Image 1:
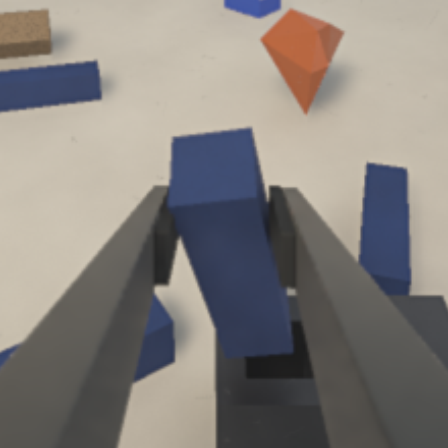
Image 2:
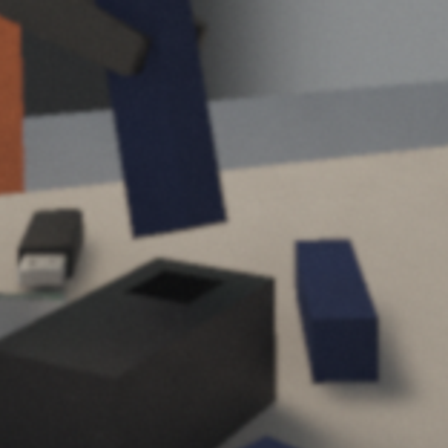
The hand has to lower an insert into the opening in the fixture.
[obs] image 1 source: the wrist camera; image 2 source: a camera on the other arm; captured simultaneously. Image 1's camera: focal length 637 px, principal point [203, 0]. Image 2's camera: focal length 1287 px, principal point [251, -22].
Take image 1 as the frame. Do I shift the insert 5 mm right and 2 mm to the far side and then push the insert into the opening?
No. Swing the insert's rear end 8° right and 18° to the far side, pivoting on its lower end. Then make that move, and slide it straight in.
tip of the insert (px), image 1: [257, 321]
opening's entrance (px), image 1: [277, 348]
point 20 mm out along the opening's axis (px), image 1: [280, 282]
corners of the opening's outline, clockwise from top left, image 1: [242, 320], [306, 320], [316, 378], [245, 378]
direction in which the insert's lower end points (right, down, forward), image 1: [0.19, 0.78, 0.60]
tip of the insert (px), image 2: [180, 231]
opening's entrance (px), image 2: [175, 286]
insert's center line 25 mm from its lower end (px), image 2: [162, 116]
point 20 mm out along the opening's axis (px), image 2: [173, 194]
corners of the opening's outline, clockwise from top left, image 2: [122, 292], [164, 269], [227, 281], [187, 304]
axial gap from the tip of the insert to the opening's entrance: 10 mm
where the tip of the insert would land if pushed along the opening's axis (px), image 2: [181, 277]
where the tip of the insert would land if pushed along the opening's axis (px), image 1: [256, 354]
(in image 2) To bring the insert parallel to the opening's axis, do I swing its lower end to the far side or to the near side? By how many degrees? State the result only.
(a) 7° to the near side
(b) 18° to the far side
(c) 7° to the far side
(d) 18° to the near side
b
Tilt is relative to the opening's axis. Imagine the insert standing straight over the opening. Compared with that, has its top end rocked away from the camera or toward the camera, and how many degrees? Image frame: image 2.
Away from the camera, 18 degrees.
